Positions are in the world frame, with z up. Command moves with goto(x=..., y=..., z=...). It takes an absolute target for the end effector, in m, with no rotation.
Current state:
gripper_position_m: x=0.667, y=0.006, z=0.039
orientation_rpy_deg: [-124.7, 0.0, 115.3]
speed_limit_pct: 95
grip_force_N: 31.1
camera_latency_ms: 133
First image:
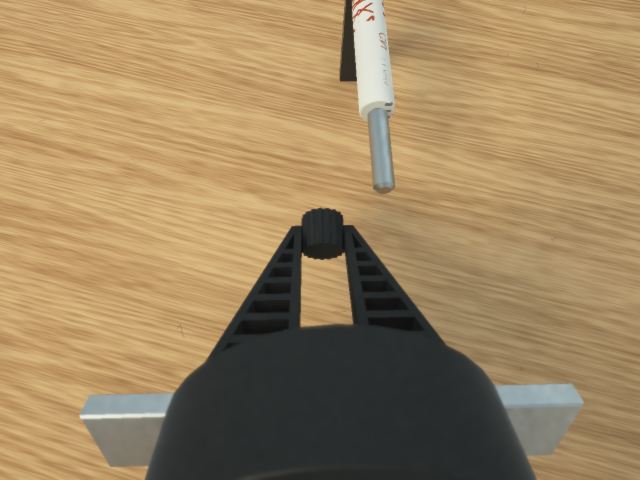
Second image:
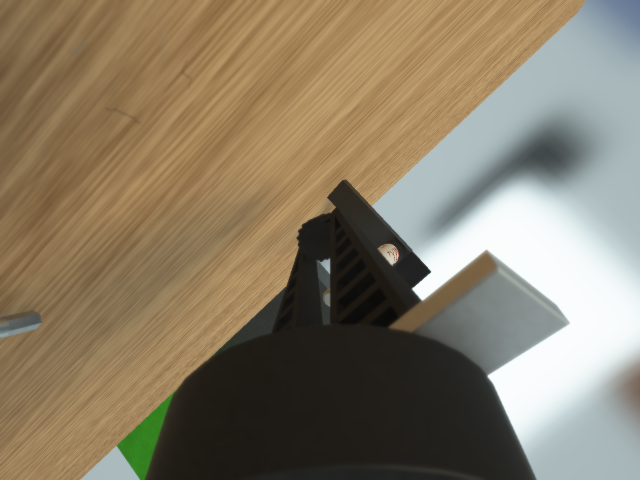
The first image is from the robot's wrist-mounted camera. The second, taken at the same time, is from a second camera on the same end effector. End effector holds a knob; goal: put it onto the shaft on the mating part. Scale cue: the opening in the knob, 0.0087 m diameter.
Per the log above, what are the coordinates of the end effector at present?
x=0.667, y=0.006, z=0.039
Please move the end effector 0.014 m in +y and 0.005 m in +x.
goto(x=0.672, y=0.020, z=0.039)
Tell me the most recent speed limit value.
95%
